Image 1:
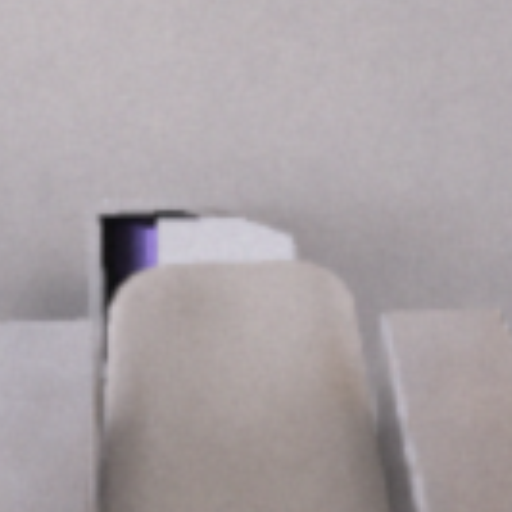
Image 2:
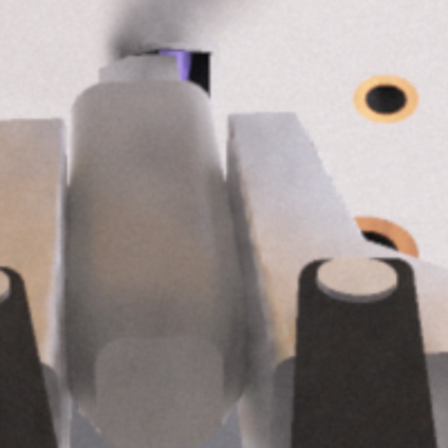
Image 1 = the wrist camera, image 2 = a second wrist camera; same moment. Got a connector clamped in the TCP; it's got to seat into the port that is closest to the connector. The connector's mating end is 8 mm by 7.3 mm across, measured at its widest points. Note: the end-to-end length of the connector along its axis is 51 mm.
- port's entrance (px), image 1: [170, 285]
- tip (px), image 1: [225, 284]
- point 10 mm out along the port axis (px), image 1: [204, 298]
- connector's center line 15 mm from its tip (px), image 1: [234, 399]
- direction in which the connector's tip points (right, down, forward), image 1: [0.02, -0.48, 0.87]
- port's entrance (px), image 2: [170, 82]
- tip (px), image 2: [138, 94]
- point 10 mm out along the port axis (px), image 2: [155, 154]
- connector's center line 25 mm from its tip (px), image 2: [146, 214]
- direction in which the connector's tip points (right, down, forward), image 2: [0.02, -0.48, 0.87]
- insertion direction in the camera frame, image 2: [0.18, -0.73, 0.66]
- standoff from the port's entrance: 1.9 mm
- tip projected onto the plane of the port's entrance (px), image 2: [141, 81]
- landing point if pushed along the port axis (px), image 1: [219, 281]

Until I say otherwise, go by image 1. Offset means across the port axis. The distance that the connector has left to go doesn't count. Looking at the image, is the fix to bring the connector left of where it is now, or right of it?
The fix is to bring it left.

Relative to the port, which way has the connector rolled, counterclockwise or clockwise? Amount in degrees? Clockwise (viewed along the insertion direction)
0.9° counterclockwise

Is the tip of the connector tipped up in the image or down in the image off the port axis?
up

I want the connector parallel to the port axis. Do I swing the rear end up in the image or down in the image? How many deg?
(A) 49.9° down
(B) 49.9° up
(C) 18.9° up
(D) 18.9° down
C
